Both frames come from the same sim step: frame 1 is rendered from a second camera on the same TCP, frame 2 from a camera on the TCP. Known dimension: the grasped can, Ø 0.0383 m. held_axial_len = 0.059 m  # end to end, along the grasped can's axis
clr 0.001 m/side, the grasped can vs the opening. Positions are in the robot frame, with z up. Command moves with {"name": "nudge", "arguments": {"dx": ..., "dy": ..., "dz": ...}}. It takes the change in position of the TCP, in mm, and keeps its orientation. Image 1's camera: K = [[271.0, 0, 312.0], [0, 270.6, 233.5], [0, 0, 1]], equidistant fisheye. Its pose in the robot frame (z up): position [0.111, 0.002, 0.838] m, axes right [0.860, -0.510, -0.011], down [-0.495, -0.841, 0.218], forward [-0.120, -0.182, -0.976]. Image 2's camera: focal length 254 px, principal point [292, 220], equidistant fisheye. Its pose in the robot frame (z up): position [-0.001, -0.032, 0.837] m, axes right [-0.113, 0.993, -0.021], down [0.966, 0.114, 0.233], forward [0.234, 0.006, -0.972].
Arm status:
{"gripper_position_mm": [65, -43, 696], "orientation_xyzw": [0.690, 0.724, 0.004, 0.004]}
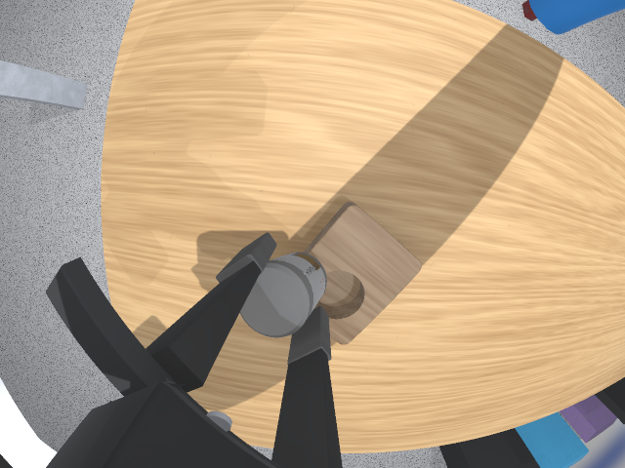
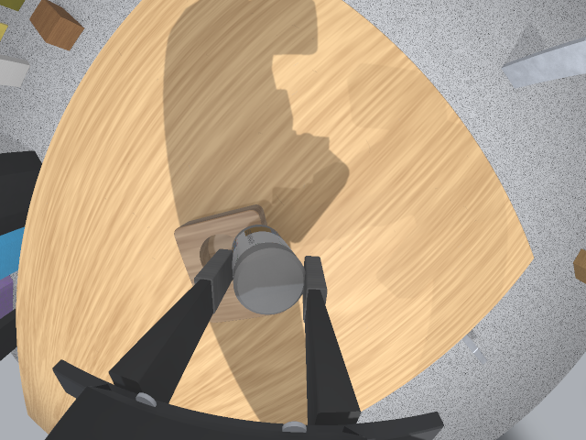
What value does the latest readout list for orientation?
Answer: [0.690, 0.724, 0.004, 0.004]

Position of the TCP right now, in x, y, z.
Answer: [65, -43, 696]

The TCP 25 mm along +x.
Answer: {"name": "nudge", "arguments": {"dx": 25, "dy": 0, "dz": 0}}
